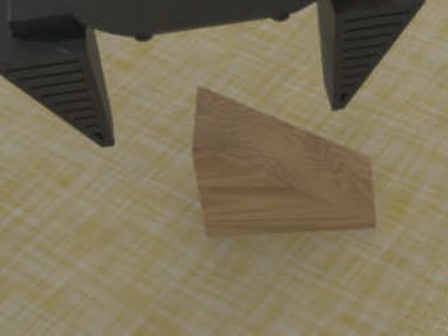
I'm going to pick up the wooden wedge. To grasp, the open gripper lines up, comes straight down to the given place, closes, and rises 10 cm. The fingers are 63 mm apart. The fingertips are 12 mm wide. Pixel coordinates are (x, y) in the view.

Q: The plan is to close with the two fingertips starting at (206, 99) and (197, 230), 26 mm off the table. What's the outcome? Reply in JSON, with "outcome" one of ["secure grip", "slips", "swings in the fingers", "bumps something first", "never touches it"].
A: {"outcome": "secure grip"}
